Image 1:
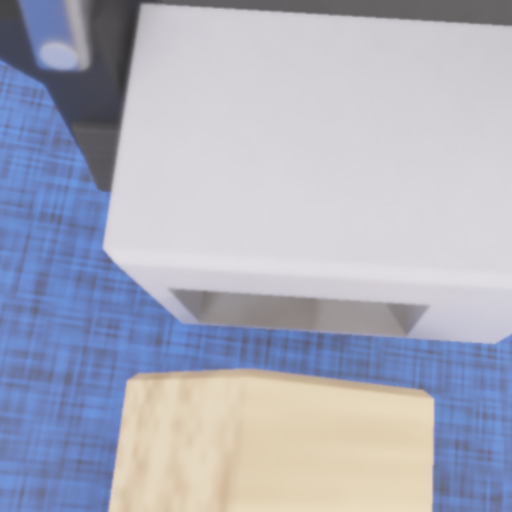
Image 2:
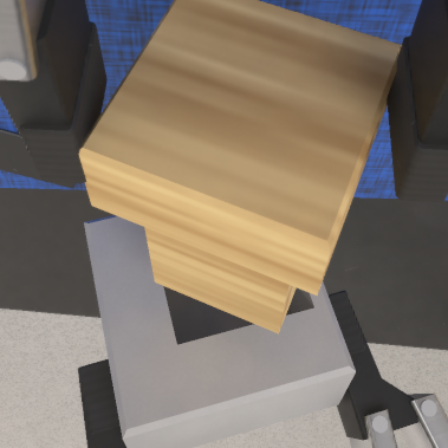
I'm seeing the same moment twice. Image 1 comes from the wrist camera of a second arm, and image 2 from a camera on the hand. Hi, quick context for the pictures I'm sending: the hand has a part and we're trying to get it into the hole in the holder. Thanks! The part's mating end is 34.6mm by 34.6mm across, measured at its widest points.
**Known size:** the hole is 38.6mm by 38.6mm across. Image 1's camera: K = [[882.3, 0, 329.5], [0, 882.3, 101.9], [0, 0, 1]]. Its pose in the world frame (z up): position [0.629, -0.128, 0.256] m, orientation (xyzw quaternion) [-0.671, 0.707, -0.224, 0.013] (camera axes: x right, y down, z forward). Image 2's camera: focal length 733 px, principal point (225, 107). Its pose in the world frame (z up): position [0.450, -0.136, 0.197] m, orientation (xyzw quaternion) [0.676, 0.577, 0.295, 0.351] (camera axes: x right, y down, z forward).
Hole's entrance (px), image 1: (300, 314)
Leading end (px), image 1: (277, 381)
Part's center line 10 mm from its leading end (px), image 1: (272, 449)
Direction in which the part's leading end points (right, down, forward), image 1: [0.06, -0.93, 0.36]
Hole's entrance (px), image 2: (227, 261)
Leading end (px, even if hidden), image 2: (240, 251)
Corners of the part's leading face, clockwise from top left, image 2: (210, 183), (316, 223), (275, 329), (161, 281)
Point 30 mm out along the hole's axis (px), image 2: (229, 212)
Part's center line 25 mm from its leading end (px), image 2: (243, 208)
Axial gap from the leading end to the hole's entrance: 10.9 mm
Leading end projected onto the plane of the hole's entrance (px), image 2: (240, 268)
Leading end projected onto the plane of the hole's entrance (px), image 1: (283, 311)
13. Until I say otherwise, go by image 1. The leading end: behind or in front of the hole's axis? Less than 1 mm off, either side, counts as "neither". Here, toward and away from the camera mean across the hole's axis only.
In front
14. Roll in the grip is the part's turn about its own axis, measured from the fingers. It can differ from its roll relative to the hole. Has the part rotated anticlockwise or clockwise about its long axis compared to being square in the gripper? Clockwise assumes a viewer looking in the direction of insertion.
Clockwise
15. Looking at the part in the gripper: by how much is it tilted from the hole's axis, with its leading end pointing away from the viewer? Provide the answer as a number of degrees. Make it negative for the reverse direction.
0
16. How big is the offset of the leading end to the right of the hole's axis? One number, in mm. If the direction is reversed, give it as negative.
-2.9
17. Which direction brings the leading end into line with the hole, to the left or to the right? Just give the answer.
Right
